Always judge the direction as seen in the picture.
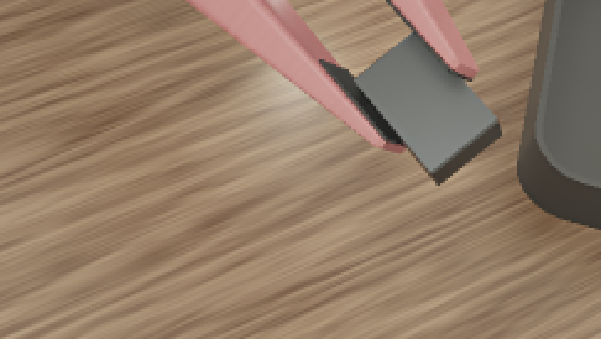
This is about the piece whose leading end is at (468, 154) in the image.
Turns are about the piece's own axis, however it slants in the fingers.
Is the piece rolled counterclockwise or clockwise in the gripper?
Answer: Clockwise
